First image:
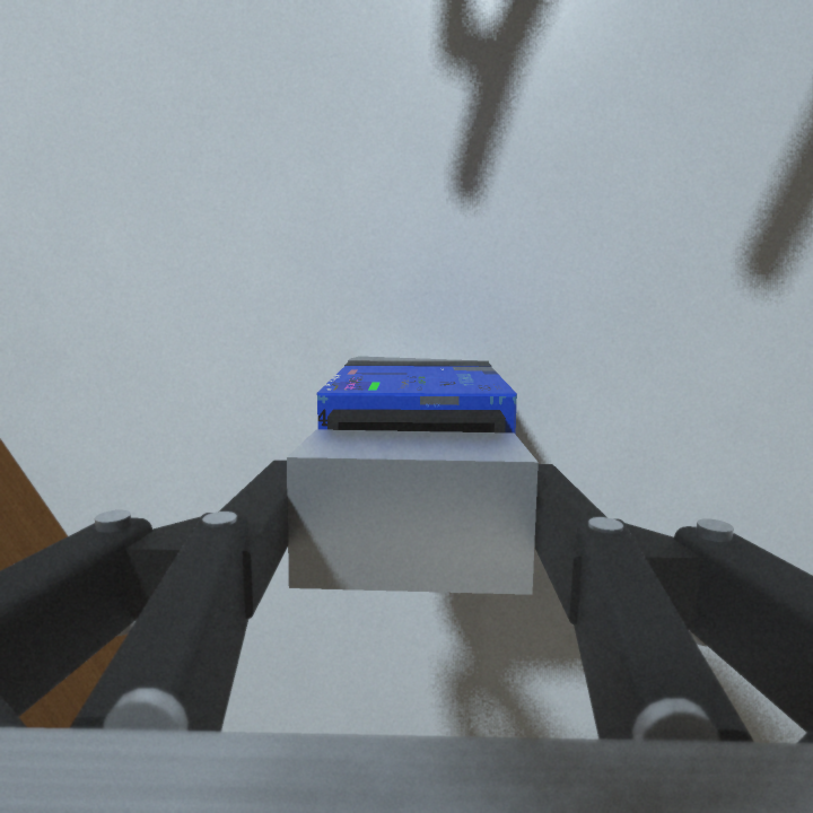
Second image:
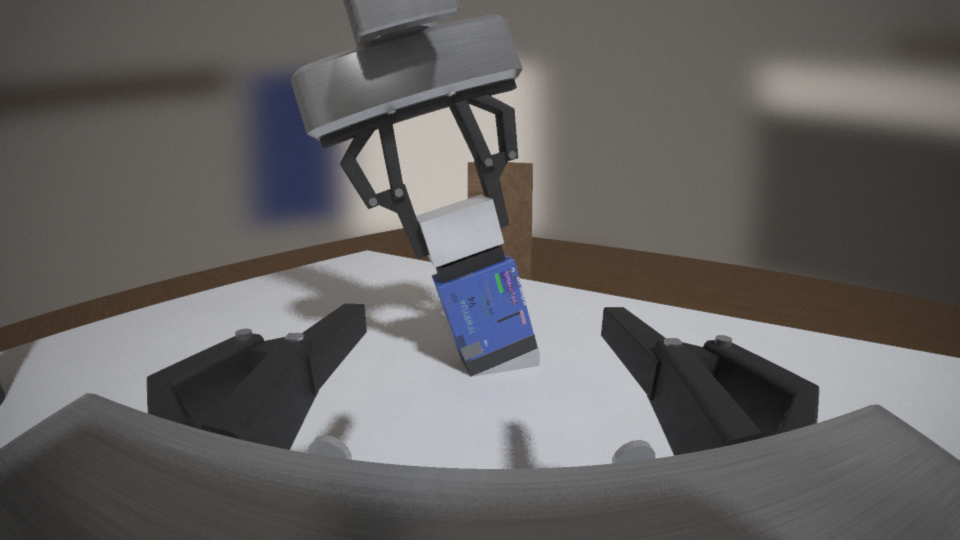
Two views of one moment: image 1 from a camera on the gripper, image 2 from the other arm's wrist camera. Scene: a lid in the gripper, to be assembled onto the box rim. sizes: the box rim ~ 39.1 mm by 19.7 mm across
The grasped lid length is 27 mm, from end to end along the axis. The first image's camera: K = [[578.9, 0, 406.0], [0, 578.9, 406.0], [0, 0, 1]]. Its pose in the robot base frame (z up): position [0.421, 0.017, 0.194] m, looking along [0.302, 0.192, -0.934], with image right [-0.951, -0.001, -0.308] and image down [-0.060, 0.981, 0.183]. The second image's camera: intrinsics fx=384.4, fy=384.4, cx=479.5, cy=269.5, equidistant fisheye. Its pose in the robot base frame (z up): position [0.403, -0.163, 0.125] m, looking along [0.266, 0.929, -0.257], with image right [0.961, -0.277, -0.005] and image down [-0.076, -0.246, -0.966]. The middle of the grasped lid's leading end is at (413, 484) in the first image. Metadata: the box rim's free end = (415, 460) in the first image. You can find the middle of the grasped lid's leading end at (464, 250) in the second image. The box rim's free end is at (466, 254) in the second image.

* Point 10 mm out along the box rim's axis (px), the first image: (415, 474)
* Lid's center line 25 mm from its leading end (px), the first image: (410, 522)
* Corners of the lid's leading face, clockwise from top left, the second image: (428, 256), (491, 234), (504, 243), (434, 268)
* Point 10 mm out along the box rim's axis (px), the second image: (462, 239)
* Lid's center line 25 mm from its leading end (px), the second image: (453, 211)
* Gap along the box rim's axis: 1.6 mm
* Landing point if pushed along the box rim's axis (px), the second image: (465, 252)
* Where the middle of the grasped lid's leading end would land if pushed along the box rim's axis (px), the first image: (413, 481)

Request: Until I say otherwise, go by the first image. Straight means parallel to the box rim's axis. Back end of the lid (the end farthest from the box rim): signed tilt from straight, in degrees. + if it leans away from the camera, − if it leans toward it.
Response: -3°

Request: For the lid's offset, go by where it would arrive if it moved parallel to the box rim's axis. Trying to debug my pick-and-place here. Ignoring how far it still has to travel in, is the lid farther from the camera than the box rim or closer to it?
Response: Farther

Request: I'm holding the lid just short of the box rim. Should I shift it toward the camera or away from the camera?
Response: I should shift it toward the camera.

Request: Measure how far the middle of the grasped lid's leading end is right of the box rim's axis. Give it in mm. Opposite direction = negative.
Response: -0.3

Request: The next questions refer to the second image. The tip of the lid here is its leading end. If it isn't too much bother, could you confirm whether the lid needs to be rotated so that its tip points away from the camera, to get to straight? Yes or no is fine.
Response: No

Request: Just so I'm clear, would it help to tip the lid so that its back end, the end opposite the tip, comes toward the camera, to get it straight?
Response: No
